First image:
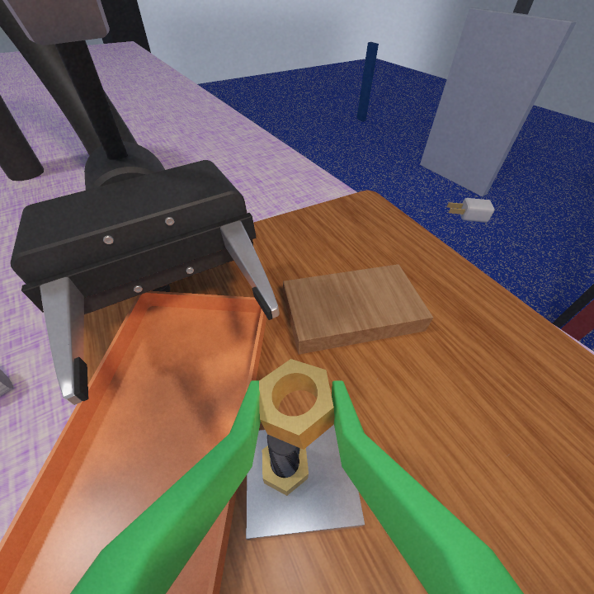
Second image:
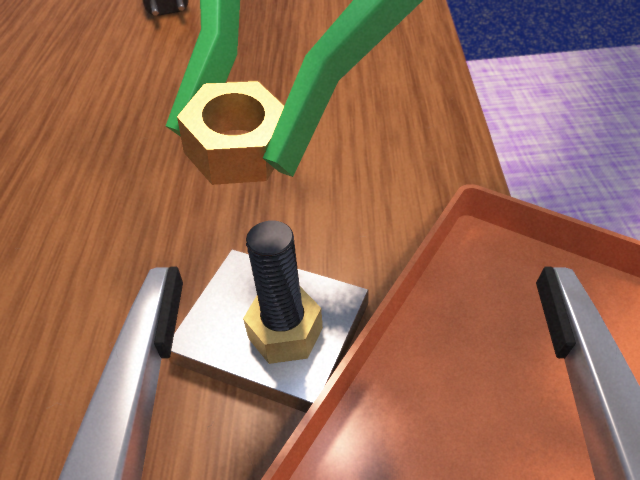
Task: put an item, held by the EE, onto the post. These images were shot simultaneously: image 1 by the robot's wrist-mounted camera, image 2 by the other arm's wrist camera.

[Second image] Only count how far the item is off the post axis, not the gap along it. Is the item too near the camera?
No
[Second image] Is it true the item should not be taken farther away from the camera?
Yes
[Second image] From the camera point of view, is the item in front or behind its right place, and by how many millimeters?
Behind, 4.2 mm
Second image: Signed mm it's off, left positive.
5.1 mm
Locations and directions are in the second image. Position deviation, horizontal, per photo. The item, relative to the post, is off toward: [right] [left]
Left
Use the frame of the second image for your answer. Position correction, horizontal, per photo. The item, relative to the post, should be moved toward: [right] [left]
Right
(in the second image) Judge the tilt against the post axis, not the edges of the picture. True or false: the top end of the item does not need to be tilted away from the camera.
False
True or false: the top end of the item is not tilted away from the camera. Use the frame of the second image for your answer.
True
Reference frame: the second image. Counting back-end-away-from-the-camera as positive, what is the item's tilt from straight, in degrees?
-7.6 degrees
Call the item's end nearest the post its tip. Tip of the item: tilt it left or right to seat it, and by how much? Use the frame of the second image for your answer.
Right by 4.5°
